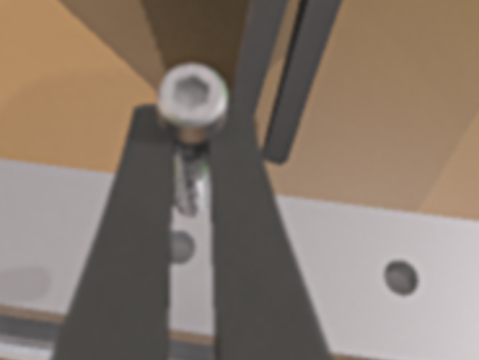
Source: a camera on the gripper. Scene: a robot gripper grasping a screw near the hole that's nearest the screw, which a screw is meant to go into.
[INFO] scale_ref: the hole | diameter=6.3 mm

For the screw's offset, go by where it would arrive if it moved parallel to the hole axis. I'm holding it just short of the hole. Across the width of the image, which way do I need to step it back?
To the left.

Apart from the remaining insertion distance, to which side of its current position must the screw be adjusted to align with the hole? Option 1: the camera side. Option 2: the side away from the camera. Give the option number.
2
